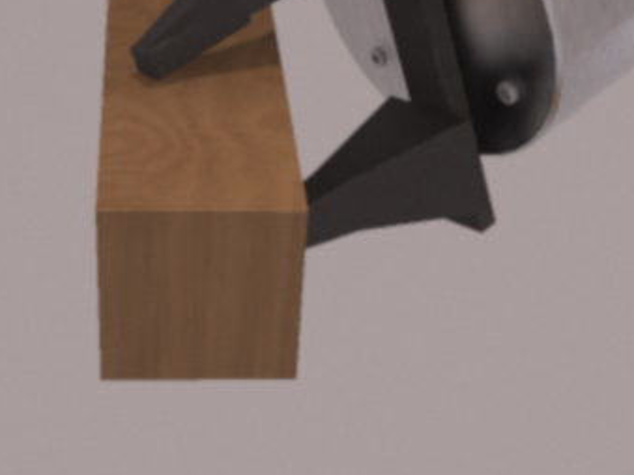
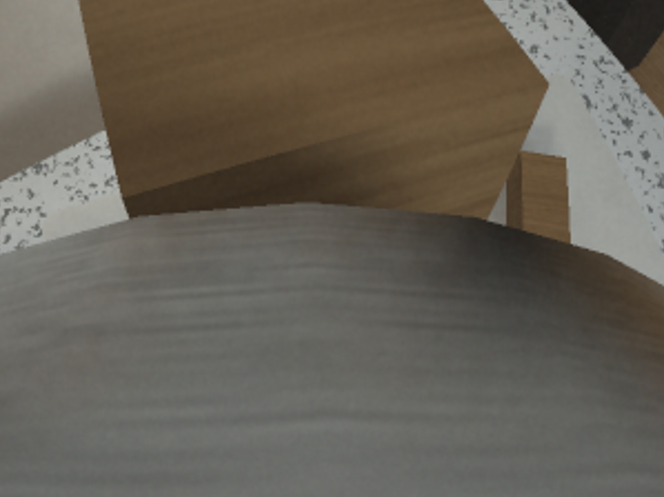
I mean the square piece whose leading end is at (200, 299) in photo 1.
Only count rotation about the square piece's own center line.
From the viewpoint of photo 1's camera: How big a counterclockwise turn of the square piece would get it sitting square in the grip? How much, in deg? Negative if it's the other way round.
19
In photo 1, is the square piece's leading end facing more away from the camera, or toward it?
Toward
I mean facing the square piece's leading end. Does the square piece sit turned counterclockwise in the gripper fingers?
No
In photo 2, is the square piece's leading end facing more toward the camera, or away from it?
Away
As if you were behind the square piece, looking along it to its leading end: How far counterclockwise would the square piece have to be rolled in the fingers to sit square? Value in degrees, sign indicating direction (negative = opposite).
-19
